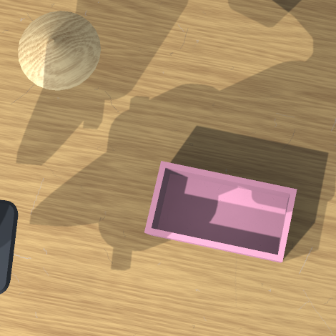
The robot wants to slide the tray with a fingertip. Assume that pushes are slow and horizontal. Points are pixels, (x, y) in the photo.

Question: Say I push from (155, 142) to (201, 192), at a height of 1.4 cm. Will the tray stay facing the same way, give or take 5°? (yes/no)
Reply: no
